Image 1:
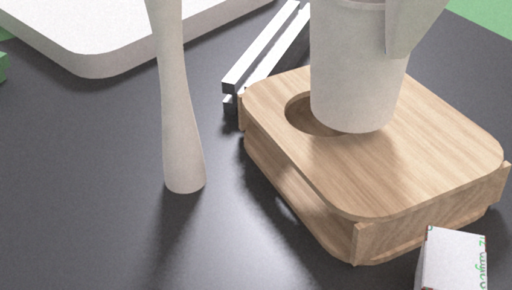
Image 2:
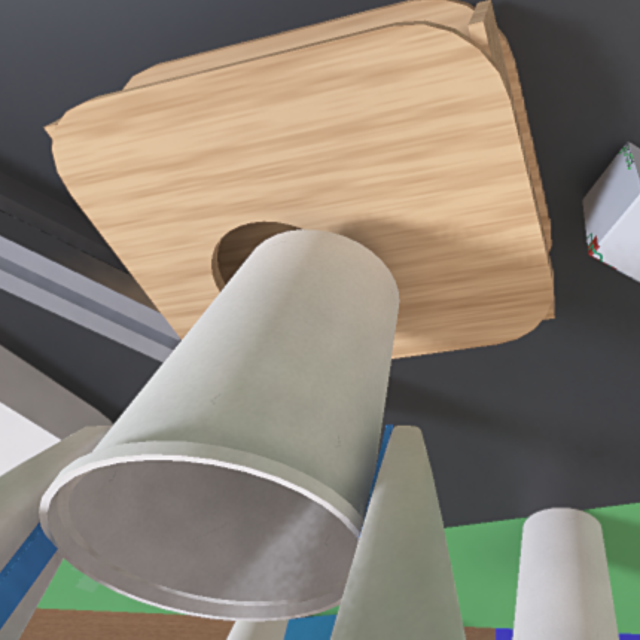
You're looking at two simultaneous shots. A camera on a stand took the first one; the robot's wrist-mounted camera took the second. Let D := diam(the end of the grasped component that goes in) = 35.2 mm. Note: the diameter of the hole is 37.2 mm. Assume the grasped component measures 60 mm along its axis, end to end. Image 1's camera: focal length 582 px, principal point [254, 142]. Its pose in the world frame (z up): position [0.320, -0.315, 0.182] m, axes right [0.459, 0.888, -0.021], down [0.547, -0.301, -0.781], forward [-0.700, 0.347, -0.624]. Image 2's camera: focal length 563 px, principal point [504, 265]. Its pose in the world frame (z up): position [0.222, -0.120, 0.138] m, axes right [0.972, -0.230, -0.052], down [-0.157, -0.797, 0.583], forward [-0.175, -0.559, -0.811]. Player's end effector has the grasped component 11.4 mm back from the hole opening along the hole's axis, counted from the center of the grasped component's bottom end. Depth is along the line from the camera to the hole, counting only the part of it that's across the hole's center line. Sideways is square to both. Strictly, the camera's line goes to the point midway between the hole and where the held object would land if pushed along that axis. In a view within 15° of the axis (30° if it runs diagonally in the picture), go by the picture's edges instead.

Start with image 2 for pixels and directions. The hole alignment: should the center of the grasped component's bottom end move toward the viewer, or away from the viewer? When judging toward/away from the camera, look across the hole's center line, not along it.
Away
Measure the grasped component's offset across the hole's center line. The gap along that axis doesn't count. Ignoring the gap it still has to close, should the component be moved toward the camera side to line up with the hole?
No
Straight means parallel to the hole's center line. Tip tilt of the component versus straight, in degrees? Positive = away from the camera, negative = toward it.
+2°
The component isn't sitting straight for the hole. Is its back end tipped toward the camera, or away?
Toward
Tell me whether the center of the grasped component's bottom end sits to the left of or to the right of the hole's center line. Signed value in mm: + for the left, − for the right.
-8.6
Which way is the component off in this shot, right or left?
It's off to the right.
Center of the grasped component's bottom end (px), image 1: [351, 106]
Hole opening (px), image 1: [324, 111]
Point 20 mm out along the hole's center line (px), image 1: [327, 74]
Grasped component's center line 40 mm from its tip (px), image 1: [362, 22]
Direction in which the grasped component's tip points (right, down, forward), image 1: [0.01, 0.75, 0.66]
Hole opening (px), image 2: [285, 284]
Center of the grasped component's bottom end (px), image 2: [322, 294]
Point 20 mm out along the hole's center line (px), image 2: [253, 337]
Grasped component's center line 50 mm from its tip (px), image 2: [238, 491]
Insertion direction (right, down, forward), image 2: [0.05, -0.58, 0.81]
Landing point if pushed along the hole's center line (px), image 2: [337, 265]
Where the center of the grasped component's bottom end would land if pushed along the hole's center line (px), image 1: [349, 127]
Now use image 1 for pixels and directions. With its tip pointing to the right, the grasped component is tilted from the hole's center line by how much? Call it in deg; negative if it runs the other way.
-1
